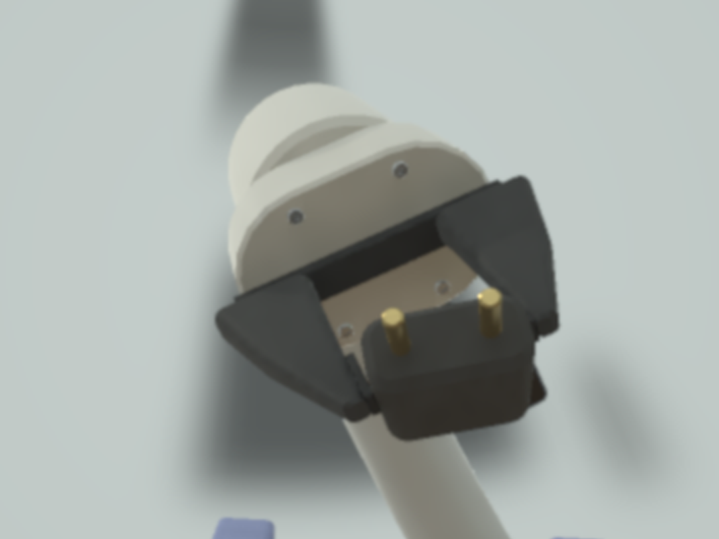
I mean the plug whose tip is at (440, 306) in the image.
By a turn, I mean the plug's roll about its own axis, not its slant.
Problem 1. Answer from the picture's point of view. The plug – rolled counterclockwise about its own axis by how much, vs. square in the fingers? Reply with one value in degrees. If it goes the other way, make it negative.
-14.3

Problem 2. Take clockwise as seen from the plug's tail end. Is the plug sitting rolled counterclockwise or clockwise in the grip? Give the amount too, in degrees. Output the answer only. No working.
Counterclockwise, 14.3°
